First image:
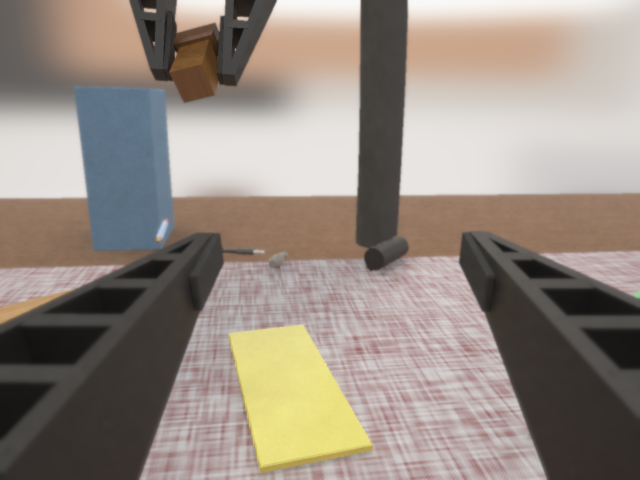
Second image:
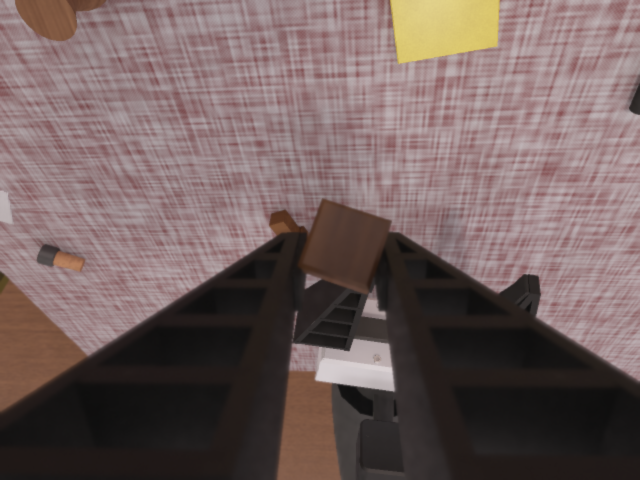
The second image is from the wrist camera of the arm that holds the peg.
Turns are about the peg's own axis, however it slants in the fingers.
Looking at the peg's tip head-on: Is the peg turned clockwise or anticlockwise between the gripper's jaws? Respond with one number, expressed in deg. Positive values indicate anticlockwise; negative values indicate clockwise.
19

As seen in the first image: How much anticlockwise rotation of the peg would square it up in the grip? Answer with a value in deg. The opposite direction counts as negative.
-19

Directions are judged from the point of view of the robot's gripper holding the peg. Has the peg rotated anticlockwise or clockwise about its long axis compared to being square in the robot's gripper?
Clockwise

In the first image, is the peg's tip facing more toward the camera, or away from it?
Toward
